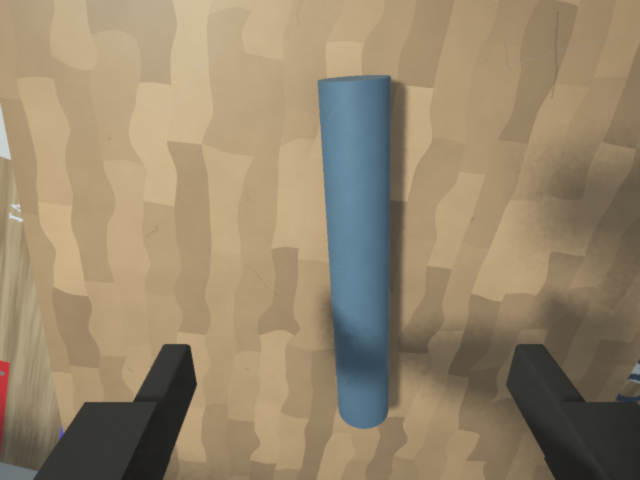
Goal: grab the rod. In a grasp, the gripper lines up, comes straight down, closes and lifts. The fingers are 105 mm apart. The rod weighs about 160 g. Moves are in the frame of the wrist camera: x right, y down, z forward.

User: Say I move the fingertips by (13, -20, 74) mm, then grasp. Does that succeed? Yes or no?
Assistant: No

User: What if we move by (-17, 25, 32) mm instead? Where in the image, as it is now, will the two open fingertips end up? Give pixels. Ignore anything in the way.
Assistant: (177, 400) and (432, 400)

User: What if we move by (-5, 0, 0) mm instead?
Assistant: (181, 362) and (495, 362)
